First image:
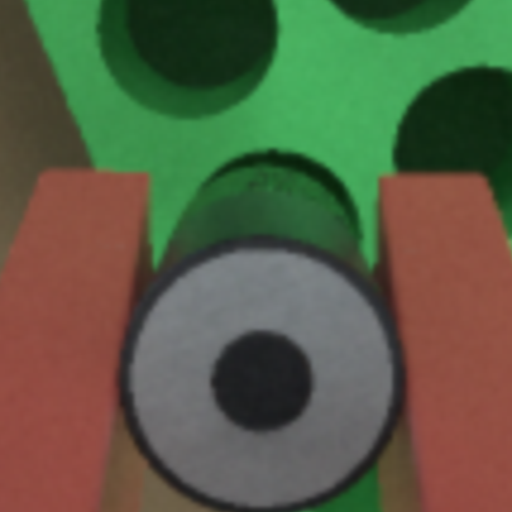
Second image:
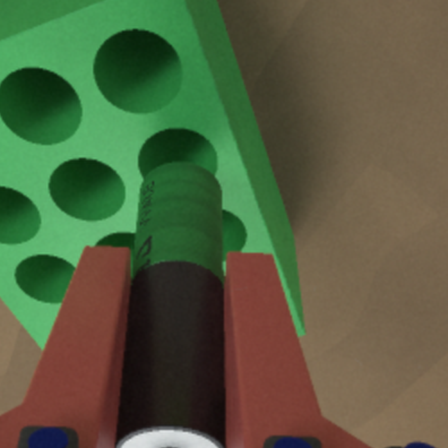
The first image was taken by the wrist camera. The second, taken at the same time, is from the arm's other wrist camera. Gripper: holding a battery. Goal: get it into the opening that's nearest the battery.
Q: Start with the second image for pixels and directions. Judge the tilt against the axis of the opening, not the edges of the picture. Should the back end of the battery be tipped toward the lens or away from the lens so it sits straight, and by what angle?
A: Toward the lens, 3°
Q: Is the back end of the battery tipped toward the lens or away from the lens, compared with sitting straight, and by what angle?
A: Away from the lens, 3°
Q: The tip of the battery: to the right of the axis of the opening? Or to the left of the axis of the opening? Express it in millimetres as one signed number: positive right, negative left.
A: 1.0
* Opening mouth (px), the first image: (273,238)
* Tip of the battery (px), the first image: (263,258)
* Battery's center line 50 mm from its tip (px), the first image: (262,340)
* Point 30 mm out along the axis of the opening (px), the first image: (275,290)
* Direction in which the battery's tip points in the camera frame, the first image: [-0.04, -0.10, 0.99]
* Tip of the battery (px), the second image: (180,194)
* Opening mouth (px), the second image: (177,163)
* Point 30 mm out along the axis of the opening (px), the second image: (173,249)
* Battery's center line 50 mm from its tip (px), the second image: (173,380)
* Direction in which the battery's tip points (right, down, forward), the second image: [0.03, -0.79, 0.62]
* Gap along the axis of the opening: 11.9 mm
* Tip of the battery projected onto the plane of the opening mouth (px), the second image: (182,163)
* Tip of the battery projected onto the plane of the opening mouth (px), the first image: (263,239)
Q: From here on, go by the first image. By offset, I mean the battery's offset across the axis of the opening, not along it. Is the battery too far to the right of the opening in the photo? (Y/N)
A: N
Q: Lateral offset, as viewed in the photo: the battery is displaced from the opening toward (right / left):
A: Left
